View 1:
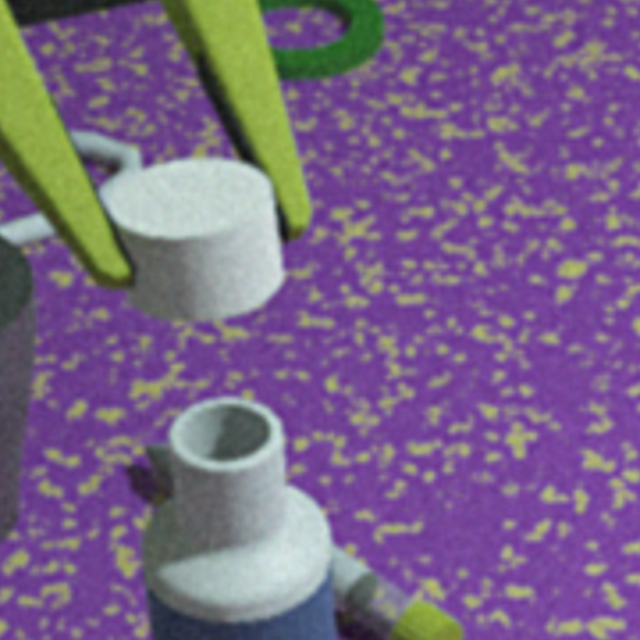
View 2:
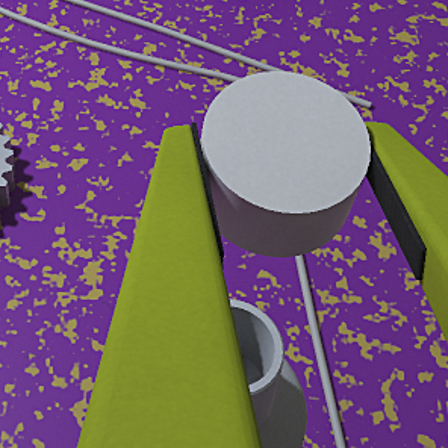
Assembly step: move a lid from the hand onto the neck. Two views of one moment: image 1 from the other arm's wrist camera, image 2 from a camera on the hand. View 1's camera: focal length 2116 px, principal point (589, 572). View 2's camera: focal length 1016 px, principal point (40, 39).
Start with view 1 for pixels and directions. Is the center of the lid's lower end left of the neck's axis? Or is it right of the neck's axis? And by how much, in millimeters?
1.1 mm left
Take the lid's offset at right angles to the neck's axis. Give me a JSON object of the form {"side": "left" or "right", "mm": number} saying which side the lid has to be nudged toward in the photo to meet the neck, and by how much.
{"side": "right", "mm": 1.1}
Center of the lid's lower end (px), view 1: (203, 282)
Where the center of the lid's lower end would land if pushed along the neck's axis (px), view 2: (249, 304)
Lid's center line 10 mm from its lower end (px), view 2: (282, 151)
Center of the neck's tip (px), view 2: (231, 345)
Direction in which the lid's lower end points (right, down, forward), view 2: [0.04, 0.60, 0.80]
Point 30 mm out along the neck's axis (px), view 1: (210, 271)
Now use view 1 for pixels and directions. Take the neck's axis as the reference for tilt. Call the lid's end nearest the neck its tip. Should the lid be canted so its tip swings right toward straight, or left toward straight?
Left
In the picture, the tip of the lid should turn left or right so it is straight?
left
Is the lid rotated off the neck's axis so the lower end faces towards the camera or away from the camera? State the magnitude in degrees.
6 degrees towards
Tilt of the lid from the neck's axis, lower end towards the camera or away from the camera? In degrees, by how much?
6 degrees towards
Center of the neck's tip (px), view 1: (225, 432)
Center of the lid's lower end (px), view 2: (271, 187)
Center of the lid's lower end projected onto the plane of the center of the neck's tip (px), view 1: (221, 467)
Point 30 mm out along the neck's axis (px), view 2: (248, 247)
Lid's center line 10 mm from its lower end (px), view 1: (193, 218)
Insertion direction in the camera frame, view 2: [0.05, 0.68, 0.73]
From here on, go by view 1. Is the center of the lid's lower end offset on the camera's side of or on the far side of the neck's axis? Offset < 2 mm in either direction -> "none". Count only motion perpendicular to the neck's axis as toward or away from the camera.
Camera's side
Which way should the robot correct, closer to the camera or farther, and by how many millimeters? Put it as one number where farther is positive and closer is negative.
+8.2 mm
